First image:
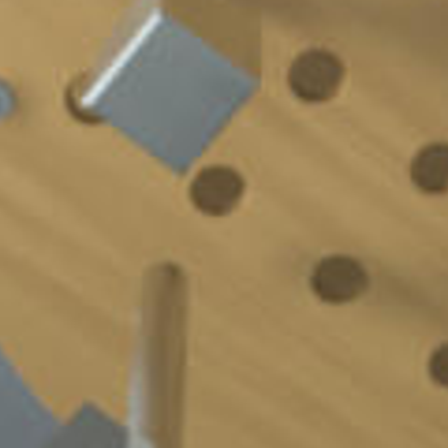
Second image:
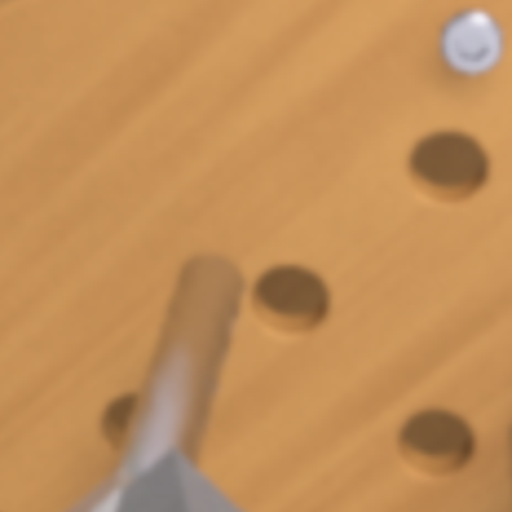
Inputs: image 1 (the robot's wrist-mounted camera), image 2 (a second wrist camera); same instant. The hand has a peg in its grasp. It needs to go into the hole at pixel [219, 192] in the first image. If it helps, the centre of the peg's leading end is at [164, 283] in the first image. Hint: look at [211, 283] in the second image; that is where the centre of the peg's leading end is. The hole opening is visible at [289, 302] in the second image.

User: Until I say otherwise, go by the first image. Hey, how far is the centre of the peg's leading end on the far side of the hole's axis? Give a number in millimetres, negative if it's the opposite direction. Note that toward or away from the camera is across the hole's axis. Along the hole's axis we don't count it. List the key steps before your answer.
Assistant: The first image: leading end at [164, 283], hole at [219, 192]
The second image: leading end at [211, 283], hole at [289, 302]
Let g be the gap along the axis, d the offset away from the first image's camera, and s the offset to the right in the first image
s ≈ -4.1 mm
In the first image it looks 8.7 mm out along the axis: 0.42 g + 0.91 d + 0.03 s = 8.7
In the second image it looks -0.5 mm out along the axis: 0.46 g - 0.12 d + 0.88 s = -0.5
Solving: g = 8.3 mm, d = 5.9 mm
Answer: 5.9
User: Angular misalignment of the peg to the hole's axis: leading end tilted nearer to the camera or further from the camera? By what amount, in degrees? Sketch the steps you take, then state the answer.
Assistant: If it were straight, the peg would be seen about 28° from end-on
It's seen about 31° from end-on
Its back end leans 31 - 28 = 3° further from the camera, so its leading end points nearer to the camera
Answer: 3° nearer
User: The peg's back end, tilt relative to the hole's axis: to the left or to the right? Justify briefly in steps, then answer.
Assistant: Leading end at [164, 283]
20 mm back along its center line: [156, 412]
If it were straight, that would be at [146, 402]
The difference has a component of 10.9 px to the right
At about 12.52 px/mm, that's 10.9 / 12.52 = 0.9 mm
Its back end leans asin(0.9 / 20) = 3° that way, so its leading end points to the left
Answer: Right
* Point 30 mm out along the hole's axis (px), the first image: [205, 353]
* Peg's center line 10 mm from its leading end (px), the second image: [187, 362]
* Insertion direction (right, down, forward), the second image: [0.08, -0.26, 0.96]
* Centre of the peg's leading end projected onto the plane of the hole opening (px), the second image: [222, 228]
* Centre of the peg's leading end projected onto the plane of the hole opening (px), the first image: [170, 242]
